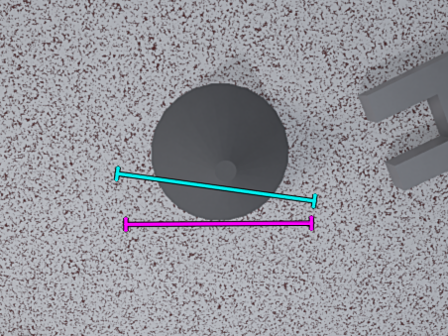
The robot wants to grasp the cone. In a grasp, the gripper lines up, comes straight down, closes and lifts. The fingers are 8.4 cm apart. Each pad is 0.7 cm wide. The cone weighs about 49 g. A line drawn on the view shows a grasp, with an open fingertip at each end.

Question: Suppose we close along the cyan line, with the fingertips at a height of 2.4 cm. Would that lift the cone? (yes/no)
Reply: no
